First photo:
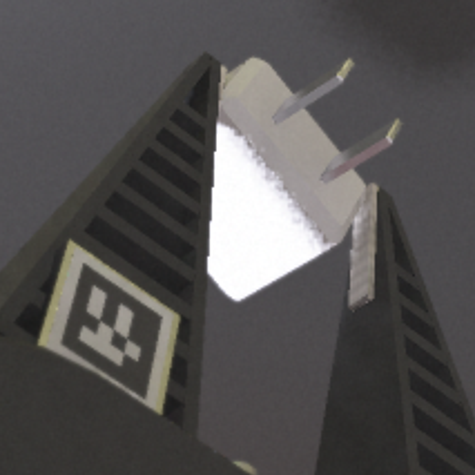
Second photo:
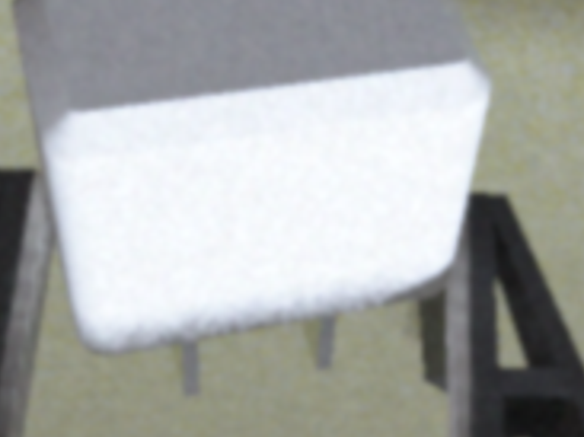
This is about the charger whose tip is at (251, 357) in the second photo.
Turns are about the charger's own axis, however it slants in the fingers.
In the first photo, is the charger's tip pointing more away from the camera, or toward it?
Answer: Toward
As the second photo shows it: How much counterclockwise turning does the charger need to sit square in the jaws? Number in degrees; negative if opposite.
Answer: -18
